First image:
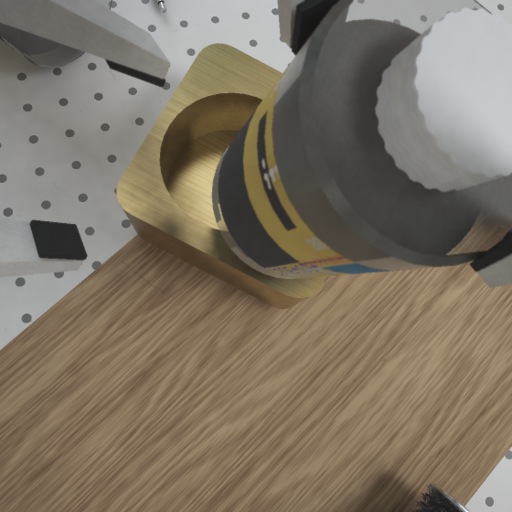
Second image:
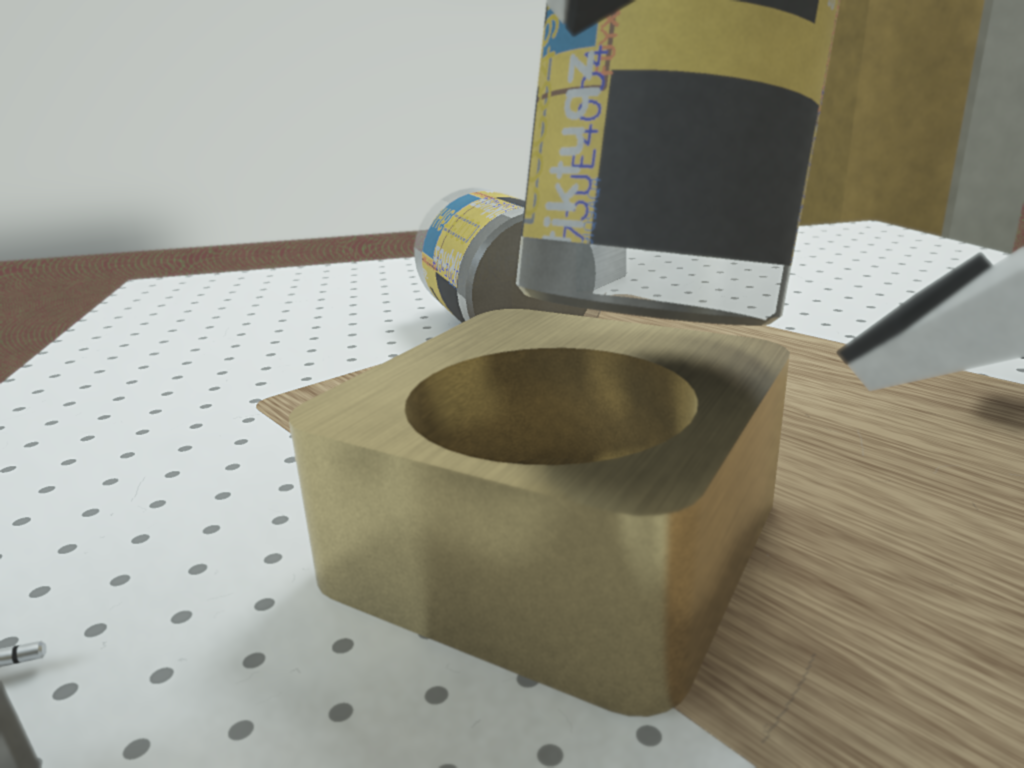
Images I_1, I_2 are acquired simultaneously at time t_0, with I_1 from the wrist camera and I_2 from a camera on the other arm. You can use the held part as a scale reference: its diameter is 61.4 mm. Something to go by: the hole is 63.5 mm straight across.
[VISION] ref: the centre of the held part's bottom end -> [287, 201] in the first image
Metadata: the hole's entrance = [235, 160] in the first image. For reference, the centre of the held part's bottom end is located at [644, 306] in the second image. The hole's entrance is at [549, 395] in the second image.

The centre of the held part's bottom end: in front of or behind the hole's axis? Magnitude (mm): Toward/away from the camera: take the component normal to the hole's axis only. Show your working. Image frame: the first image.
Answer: The first image: bottom at [287, 201], hole at [235, 160]
The second image: bottom at [644, 306], hole at [549, 395]
Let g be the gap along the axis, d the offset away from the first image's camera, and s the offset to the right in the first image
s ≈ 25.1 mm
In the first image it looks -12.2 mm out along the axis: 0.43 g + 0.89 d - 0.14 s = -12.2
In the second image it looks 20.6 mm out along the axis: 0.92 g + 0.11 d + 0.38 s = 20.6
Solving: g = 14.0 mm, d = -16.5 mm
Answer: 16.5 mm in front

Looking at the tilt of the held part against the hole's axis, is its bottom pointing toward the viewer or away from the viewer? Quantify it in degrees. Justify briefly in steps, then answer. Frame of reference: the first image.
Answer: Bottom at [287, 201]
50 mm back along its center line: [351, 166]
If it were straight, that would be at [318, 139]
The difference has a component of 12.7 px toward the viewer
At about 3.23 px/mm, that's 12.7 / 3.23 = 3.9 mm
Its top leans asin(3.9 / 50) = 4° that way, so its bottom points away from the viewer
Answer: 4° away

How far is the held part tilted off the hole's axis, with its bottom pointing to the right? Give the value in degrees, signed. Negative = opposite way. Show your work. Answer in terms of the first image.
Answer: Bottom at [287, 201]
50 mm back along its center line: [351, 166]
If it were straight, that would be at [318, 139]
The difference has a component of 39.2 px to the right
At about 3.51 px/mm, that's 39.2 / 3.51 = 11.2 mm
Its top leans asin(11.2 / 50) = 13° that way, so its bottom points to the left
Answer: -13

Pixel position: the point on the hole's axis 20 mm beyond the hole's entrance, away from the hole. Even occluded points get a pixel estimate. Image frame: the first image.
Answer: [238, 137]

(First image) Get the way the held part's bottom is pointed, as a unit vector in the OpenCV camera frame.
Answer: [-0.31, 0.04, 0.95]

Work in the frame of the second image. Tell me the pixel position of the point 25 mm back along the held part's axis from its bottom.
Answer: [659, 197]

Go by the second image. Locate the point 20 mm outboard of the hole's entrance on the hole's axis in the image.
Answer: [547, 308]

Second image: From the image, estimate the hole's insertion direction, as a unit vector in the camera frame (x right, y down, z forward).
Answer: [0.04, 0.92, 0.38]

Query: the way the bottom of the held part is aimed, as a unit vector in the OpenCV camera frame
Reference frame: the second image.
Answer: [-0.11, 0.97, 0.20]

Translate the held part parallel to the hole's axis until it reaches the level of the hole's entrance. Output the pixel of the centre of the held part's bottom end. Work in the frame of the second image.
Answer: [642, 362]

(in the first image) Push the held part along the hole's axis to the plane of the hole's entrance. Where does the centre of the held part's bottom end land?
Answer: [282, 212]

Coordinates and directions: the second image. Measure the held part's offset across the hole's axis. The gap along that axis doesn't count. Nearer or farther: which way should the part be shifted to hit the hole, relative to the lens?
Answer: Nearer

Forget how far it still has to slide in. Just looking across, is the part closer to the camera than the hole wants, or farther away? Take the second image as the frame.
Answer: farther away
